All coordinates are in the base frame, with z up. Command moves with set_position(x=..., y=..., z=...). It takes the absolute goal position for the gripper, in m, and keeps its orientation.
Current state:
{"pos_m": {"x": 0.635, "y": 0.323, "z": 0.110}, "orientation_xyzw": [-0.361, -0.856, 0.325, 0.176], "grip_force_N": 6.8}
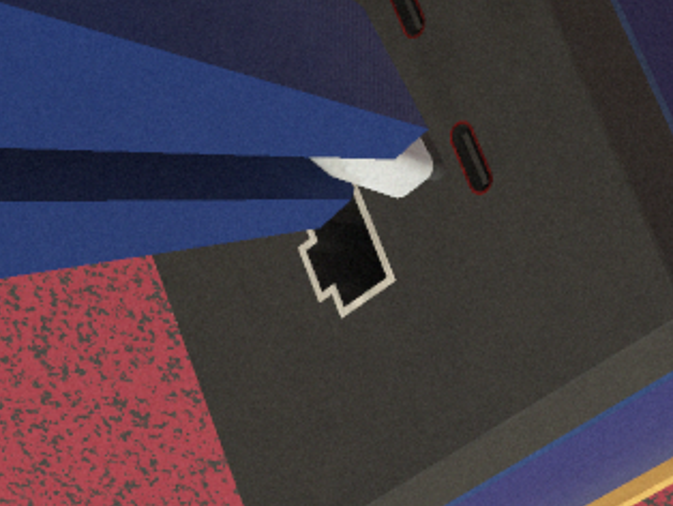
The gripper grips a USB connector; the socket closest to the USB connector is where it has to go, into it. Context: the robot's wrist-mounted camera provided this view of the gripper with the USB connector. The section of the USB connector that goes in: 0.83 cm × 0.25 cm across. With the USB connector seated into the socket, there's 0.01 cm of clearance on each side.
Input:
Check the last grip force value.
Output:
6.8 N
